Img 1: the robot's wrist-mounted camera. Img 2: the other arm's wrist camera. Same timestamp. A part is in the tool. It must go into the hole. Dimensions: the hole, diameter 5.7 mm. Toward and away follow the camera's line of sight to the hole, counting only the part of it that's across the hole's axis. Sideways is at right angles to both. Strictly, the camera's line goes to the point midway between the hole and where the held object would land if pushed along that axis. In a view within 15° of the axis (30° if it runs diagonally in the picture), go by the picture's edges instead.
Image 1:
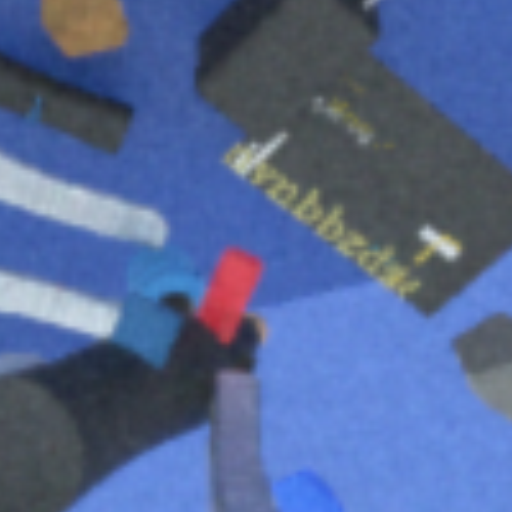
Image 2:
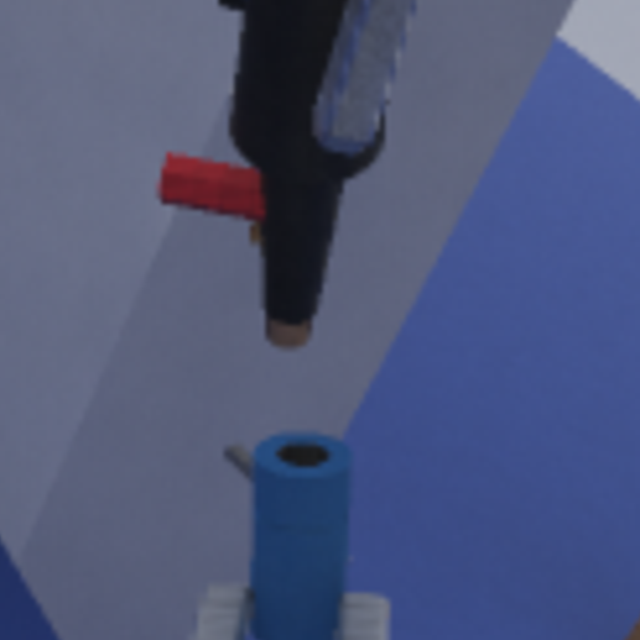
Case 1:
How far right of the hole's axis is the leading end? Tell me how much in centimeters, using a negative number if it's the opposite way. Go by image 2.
-0.22
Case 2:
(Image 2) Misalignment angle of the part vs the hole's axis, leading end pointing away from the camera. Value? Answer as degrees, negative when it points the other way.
+27
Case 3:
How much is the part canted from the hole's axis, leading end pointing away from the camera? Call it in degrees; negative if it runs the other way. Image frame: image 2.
+27
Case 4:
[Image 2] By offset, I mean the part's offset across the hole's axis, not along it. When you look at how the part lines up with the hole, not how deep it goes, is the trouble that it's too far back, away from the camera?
Yes
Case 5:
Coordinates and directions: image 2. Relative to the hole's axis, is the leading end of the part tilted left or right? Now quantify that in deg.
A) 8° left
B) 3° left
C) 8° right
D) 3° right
B
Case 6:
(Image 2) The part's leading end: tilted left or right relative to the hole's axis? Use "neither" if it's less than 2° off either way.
Left
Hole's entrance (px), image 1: (175, 310)
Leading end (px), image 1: (250, 329)
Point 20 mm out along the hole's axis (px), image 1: (190, 346)
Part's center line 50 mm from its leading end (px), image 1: (110, 402)
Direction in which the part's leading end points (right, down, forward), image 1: [0.31, -0.09, 0.95]
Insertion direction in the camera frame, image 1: [-0.15, -0.18, 0.97]
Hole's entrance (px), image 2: (303, 454)
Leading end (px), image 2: (287, 333)
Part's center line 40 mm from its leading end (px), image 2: (313, 60)
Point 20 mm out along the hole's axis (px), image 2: (309, 287)
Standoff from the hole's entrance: 1.07 cm
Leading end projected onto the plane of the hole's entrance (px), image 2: (285, 417)
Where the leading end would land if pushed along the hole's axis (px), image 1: (240, 311)
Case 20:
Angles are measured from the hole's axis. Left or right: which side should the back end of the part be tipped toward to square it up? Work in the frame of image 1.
Right
